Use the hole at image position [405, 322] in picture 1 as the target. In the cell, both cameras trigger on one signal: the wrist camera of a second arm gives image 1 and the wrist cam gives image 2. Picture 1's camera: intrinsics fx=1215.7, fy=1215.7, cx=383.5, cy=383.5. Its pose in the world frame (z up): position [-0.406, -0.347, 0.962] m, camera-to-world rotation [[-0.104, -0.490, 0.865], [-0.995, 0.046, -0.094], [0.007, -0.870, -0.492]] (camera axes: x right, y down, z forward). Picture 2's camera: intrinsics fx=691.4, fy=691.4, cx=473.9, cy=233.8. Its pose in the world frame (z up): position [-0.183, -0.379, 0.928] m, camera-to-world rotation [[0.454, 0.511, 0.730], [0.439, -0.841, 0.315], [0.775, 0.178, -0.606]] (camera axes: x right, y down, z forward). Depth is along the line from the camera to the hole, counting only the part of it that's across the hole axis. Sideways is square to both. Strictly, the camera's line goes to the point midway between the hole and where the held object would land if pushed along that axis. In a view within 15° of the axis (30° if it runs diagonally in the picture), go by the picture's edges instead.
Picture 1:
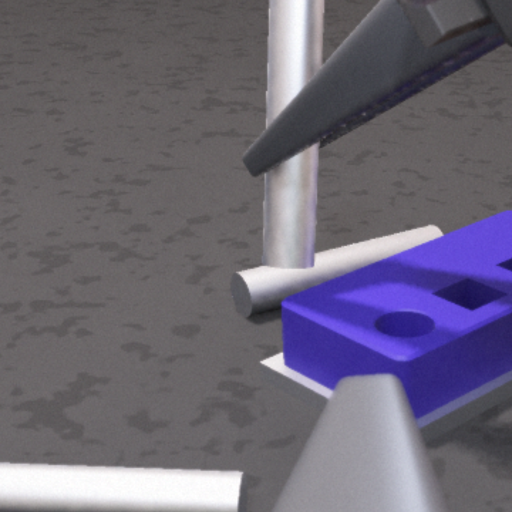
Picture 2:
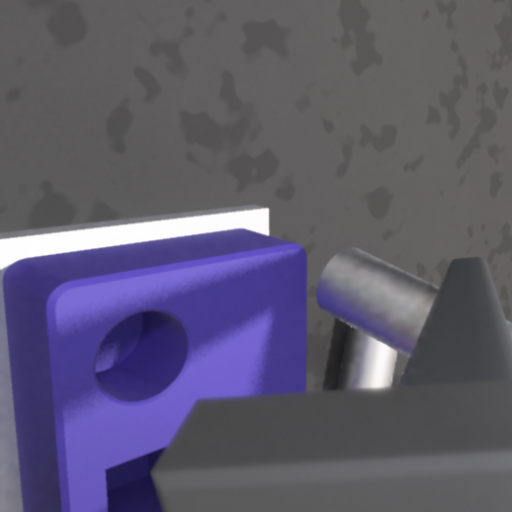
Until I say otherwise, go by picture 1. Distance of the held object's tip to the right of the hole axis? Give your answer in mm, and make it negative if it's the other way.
-33

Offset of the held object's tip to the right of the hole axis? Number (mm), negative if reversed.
-33

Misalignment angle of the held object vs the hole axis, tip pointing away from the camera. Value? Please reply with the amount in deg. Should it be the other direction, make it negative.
-14

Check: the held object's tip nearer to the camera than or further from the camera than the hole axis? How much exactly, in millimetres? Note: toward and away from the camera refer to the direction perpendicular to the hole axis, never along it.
further, 22 mm

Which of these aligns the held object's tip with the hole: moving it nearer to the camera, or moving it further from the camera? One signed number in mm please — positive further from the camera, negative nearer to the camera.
-22

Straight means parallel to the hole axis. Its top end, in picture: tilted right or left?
right

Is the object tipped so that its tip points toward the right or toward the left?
Its tip points toward the left.
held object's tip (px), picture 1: (288, 264)
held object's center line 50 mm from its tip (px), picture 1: (294, 85)
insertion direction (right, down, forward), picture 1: [-0.01, 0.87, 0.49]
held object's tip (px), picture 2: (341, 280)
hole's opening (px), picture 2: (145, 357)
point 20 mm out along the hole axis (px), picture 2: (205, 392)
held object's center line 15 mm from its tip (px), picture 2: (397, 308)
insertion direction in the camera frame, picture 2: [-0.78, -0.18, 0.61]
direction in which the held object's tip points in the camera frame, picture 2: [-0.83, -0.35, 0.43]
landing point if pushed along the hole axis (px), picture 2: (317, 271)
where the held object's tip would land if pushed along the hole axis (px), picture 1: (289, 290)
